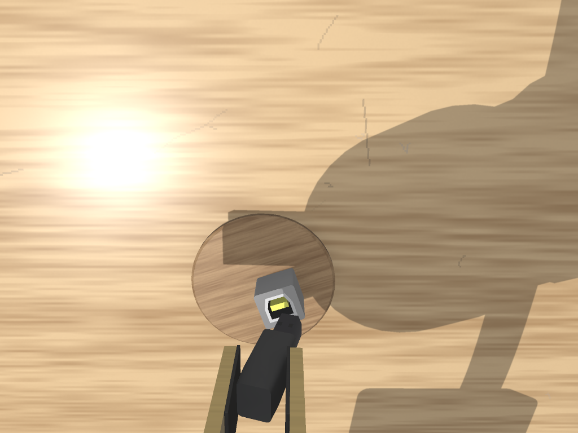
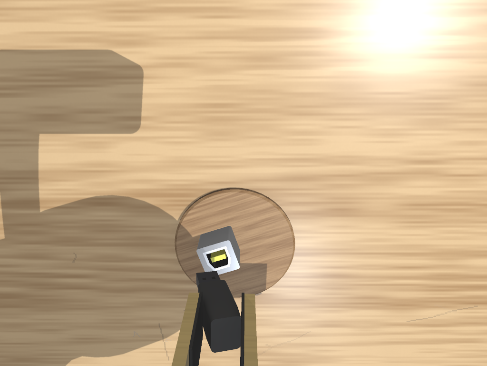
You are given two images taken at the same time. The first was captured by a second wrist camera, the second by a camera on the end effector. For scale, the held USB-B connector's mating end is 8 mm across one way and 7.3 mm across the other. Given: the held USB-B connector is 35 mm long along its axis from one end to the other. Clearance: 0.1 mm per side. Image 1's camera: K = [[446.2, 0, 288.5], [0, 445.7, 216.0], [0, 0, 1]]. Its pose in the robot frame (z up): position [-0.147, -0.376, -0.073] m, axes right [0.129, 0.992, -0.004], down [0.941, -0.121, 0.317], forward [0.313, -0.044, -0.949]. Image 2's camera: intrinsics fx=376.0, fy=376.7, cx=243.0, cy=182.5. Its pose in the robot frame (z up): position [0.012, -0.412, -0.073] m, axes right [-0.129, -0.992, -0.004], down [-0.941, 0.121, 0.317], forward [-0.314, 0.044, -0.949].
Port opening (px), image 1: (279, 307)
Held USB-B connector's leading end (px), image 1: (290, 323)
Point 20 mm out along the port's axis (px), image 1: (277, 340)
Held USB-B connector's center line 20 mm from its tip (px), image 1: (271, 364)
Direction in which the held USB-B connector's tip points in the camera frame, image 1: [0.27, -0.38, 0.88]
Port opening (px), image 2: (218, 259)
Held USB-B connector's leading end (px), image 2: (206, 280)
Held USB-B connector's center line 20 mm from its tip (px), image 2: (216, 307)
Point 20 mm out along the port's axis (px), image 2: (214, 286)
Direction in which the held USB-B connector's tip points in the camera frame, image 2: [-0.27, -0.23, 0.94]
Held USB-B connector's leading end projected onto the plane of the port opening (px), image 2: (209, 262)
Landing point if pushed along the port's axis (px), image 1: (290, 303)

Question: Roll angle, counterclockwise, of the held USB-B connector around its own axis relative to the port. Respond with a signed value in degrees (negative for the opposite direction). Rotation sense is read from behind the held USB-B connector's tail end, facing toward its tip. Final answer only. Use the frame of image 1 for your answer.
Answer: -20

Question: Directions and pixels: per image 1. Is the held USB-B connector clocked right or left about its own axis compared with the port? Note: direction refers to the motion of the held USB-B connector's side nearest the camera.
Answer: Right

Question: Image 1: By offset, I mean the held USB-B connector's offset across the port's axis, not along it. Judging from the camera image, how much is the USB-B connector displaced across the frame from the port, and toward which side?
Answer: 4 mm toward the right

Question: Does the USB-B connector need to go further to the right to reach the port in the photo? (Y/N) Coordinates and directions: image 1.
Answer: N

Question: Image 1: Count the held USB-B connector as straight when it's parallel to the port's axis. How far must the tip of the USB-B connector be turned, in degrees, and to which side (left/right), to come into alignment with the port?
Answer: 15 degrees, left

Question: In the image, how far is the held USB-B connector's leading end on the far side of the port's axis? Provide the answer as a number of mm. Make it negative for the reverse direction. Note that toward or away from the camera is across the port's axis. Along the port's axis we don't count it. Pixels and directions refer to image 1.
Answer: -2

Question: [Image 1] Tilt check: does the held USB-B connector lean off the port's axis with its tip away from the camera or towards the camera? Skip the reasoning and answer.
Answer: Towards
